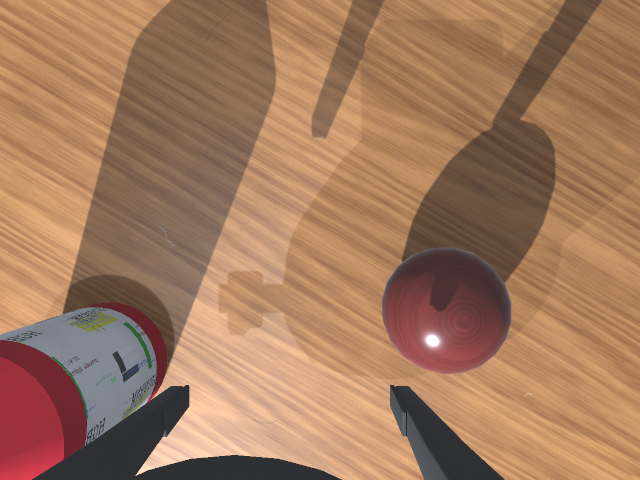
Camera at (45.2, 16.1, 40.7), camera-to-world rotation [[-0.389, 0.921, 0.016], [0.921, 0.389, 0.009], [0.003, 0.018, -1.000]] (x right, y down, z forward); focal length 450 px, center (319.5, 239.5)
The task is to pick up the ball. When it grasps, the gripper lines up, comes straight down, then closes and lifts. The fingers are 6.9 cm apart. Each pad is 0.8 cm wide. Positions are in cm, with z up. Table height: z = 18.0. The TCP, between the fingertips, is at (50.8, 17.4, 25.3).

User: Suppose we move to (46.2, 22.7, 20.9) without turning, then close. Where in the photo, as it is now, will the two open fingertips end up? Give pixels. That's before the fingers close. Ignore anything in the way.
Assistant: (368, 309) and (525, 309)

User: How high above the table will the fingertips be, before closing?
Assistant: 2.9 cm

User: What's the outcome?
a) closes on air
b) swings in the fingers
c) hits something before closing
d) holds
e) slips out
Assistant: d

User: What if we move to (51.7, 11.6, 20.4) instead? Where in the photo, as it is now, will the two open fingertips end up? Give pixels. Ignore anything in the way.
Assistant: (92, 325) and (245, 325)

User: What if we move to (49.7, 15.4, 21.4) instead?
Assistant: (180, 320) and (342, 320)

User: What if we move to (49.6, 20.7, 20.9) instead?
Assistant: (297, 362) and (453, 362)

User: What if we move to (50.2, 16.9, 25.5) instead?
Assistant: (180, 376) and (384, 375)

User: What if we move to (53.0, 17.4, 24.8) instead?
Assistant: (169, 447) and (363, 447)

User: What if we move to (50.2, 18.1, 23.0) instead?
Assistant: (226, 366) and (402, 366)

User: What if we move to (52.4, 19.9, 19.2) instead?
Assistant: (261, 400) and (404, 400)
